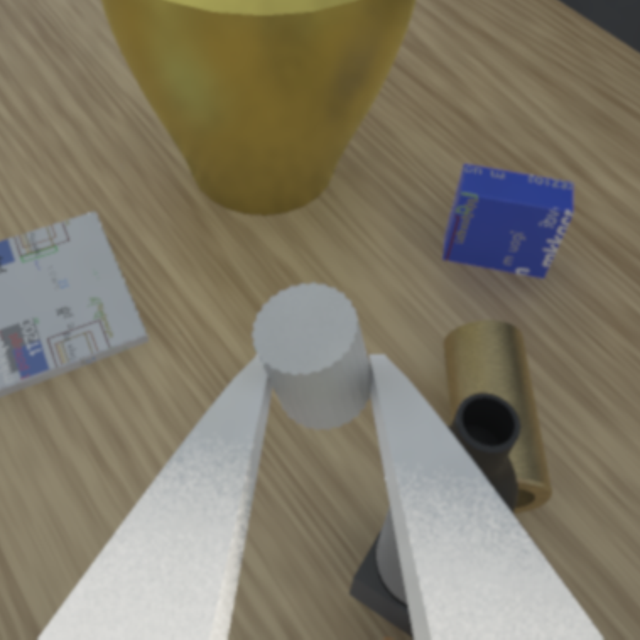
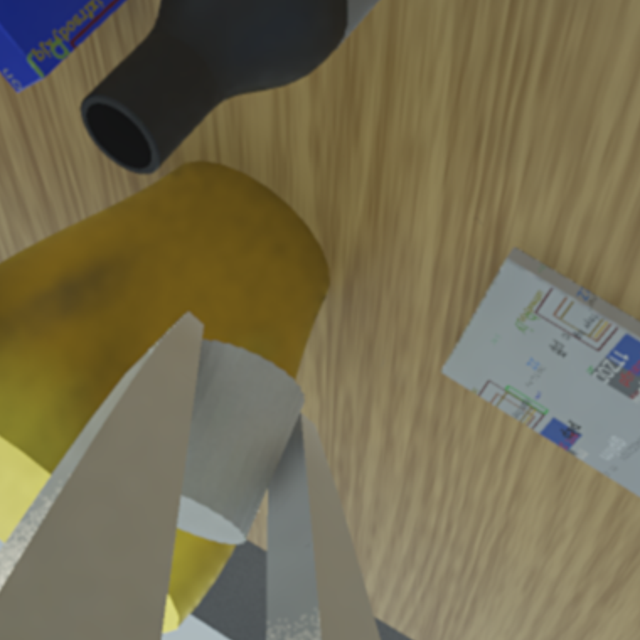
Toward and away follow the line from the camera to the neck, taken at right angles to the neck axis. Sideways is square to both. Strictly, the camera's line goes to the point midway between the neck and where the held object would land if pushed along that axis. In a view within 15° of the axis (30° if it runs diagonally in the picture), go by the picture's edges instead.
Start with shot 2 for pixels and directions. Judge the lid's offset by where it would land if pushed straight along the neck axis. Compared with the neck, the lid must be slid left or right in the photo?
Left

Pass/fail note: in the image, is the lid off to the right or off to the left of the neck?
Off to the right

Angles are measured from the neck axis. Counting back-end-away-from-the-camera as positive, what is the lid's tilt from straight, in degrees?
2 degrees

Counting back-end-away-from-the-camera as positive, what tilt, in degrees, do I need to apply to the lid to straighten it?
-2 degrees

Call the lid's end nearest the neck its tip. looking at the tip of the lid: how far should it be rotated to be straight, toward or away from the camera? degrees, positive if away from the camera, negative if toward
+2°

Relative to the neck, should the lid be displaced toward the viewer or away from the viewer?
Toward the viewer

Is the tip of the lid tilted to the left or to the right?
The tip is tilted to the left.
